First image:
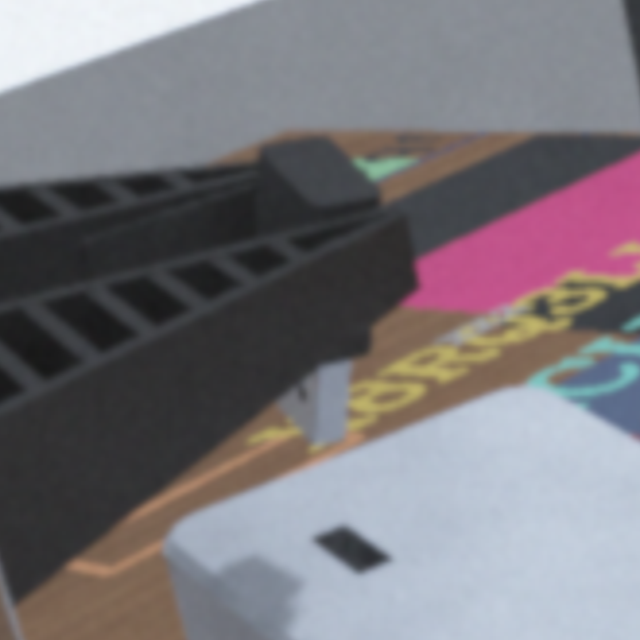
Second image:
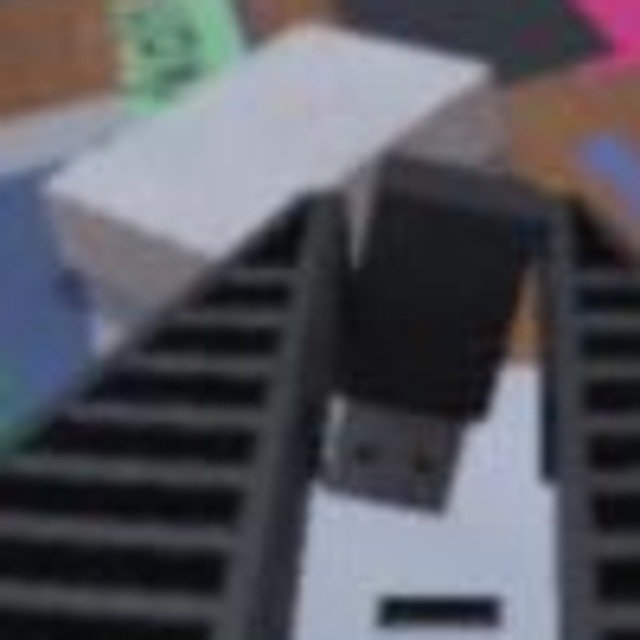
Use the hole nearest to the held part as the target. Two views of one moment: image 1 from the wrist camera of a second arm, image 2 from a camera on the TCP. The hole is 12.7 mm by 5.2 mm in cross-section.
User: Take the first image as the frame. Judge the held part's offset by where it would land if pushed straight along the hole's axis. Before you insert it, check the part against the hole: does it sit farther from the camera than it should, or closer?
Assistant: Farther

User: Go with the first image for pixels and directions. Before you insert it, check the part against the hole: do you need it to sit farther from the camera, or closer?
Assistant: Closer

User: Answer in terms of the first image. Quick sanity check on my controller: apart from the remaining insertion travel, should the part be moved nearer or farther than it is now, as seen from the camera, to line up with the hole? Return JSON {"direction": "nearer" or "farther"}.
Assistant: {"direction": "nearer"}

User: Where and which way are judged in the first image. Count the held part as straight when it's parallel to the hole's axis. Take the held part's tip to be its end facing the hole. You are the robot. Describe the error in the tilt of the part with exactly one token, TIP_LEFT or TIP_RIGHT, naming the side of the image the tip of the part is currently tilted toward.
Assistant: TIP_LEFT

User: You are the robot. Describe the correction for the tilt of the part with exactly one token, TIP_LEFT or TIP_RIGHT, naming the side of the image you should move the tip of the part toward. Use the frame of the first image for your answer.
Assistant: TIP_RIGHT

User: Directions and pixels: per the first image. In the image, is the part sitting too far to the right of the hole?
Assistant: No

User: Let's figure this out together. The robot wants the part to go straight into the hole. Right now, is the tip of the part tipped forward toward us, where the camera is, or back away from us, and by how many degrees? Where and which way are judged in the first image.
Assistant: Back away from us, 9 degrees.
